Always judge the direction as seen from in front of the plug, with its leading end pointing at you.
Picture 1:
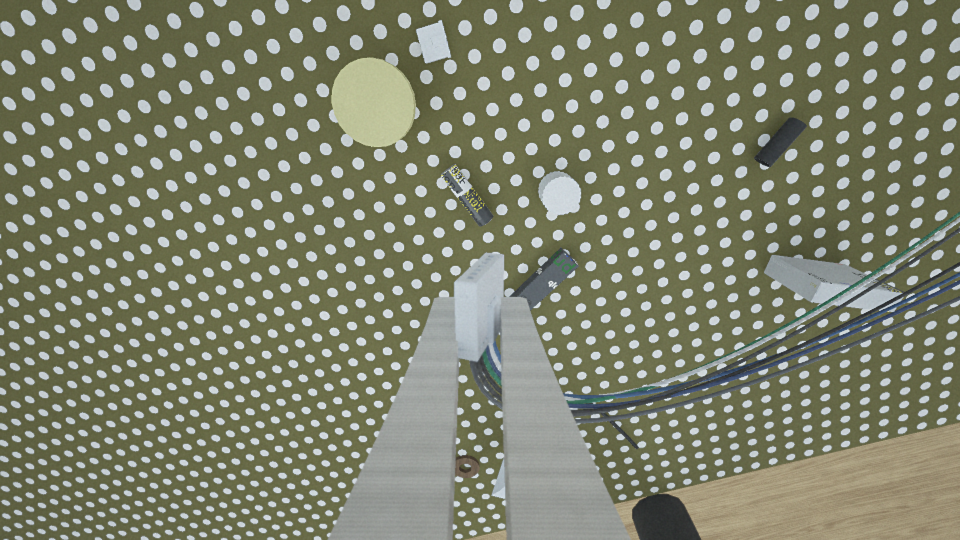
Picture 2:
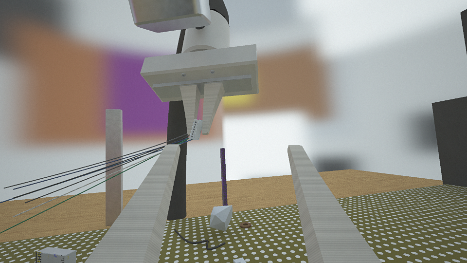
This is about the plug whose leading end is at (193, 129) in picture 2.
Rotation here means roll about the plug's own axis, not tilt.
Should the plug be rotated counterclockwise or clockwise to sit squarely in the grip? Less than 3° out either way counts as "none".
counterclockwise
